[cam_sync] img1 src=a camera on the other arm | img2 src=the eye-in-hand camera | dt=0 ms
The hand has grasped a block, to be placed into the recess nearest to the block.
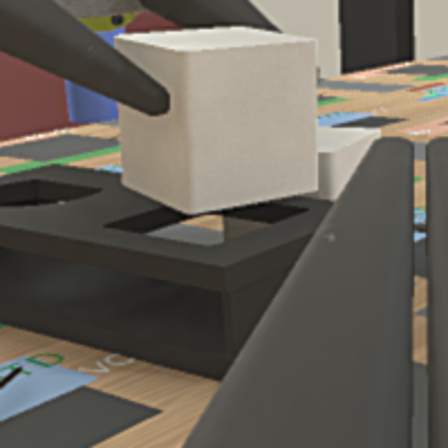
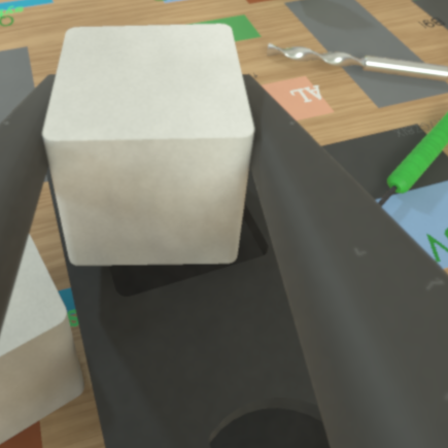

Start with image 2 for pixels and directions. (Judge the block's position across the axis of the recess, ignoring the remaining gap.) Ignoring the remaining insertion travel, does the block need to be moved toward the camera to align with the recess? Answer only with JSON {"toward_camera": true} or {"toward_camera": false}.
{"toward_camera": false}
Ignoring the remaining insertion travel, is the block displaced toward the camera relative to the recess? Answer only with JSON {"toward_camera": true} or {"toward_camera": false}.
{"toward_camera": true}
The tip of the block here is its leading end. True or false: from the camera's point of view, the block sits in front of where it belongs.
True
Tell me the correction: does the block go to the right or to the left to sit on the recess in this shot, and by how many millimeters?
To the right, 6 millimeters
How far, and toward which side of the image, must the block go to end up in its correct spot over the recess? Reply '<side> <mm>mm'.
right 6mm
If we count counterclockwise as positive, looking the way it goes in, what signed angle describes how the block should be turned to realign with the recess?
17°
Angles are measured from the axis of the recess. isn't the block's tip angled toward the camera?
yes
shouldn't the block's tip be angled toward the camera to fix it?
no
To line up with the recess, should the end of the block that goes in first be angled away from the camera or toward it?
away
